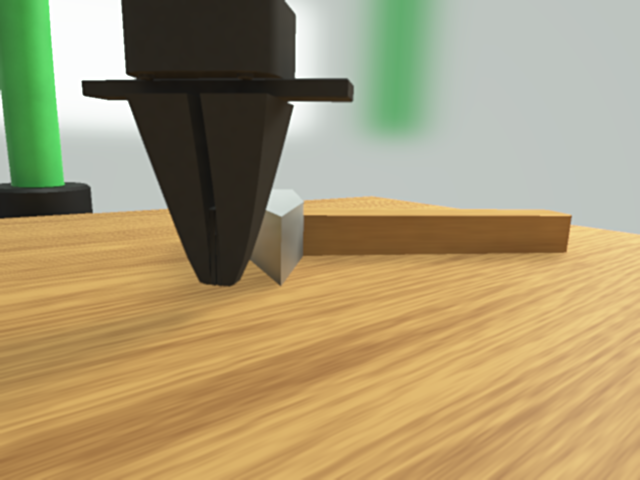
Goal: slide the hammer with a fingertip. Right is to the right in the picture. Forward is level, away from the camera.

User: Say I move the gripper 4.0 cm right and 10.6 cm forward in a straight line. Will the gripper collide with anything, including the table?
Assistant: Yes.
